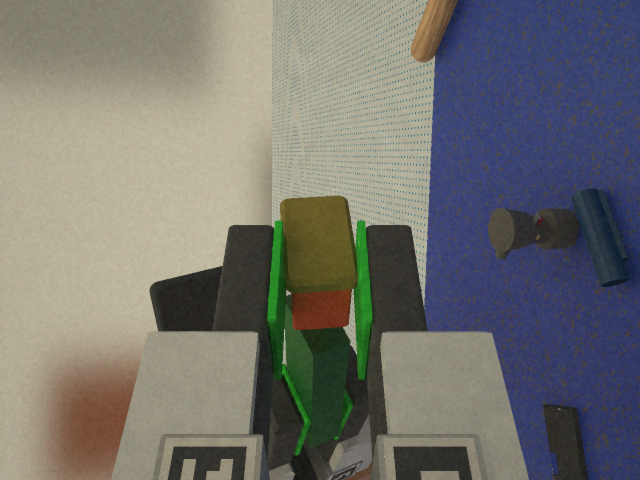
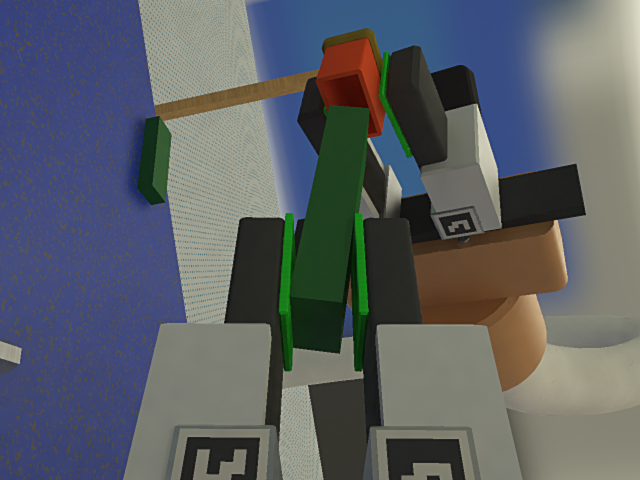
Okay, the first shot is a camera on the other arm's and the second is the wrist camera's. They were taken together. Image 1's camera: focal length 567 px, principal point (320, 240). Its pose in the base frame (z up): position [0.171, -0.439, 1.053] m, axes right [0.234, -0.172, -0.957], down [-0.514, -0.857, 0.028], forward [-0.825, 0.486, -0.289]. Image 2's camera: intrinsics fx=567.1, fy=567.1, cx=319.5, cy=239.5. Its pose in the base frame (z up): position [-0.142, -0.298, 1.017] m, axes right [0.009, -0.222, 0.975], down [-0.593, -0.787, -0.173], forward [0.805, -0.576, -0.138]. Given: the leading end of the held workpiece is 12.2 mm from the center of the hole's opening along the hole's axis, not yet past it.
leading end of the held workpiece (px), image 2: (348, 136)

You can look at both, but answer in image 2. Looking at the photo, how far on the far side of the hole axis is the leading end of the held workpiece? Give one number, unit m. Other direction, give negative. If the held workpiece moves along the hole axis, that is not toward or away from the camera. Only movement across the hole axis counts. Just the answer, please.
0.002
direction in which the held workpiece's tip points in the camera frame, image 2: [0.14, -0.75, 0.64]
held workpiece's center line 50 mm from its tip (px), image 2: (326, 261)

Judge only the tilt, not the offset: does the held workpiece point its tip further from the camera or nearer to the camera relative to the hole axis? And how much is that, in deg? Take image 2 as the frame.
nearer, 1.4°

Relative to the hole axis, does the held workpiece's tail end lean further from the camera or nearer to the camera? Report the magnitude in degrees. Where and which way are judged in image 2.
further, 1.4°

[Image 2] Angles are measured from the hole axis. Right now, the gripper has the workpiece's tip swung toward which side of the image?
Left

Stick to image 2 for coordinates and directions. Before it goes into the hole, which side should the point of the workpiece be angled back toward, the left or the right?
It should be angled back toward the right.
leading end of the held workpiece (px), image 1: (315, 318)

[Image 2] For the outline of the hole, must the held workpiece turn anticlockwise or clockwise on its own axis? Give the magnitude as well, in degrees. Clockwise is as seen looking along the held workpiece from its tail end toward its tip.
anticlockwise, 19.8°

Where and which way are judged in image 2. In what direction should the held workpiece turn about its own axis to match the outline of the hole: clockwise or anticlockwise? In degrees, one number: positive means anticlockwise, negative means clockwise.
19.8
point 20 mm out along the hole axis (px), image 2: (340, 146)
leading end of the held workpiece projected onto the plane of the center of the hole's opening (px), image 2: (353, 113)
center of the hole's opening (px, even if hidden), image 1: (317, 289)
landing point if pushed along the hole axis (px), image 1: (316, 295)
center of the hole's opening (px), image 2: (349, 108)

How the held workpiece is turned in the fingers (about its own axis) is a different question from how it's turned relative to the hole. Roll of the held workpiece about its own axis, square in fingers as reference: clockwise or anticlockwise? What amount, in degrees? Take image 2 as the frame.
anticlockwise, 0.2°

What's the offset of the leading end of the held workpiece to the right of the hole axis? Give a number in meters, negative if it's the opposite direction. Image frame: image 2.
0.002
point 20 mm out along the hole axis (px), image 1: (317, 324)
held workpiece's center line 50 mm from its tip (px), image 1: (313, 393)

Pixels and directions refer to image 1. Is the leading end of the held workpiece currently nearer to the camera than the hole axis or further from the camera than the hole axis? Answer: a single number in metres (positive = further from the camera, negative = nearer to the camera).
-0.002
